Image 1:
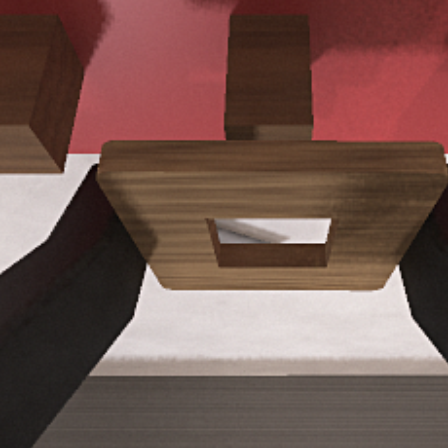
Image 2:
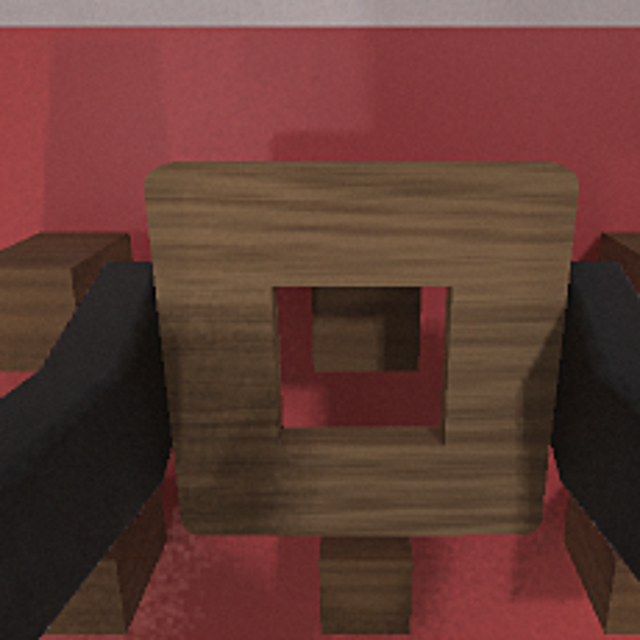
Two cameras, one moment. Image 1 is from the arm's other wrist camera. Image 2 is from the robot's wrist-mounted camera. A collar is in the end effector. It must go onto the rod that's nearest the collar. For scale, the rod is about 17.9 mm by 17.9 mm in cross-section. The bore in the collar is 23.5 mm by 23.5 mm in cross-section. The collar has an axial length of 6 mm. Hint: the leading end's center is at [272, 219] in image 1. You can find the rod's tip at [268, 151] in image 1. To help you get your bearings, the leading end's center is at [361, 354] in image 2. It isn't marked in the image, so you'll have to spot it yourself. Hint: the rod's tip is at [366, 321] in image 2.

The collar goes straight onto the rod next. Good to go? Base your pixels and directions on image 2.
Yes. It's lined up and straight, so guide it straight on.
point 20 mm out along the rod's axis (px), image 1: [268, 236]
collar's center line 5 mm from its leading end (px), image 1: [272, 241]
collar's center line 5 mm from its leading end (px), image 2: [361, 367]
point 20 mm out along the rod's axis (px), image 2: [367, 366]
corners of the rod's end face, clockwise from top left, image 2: [311, 269], [422, 269], [418, 371], [313, 371]
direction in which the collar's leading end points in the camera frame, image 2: [0.00, -0.37, 0.93]
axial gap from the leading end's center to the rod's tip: 16.1 mm
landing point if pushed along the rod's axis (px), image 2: [361, 319]
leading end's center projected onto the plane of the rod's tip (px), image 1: [272, 152]
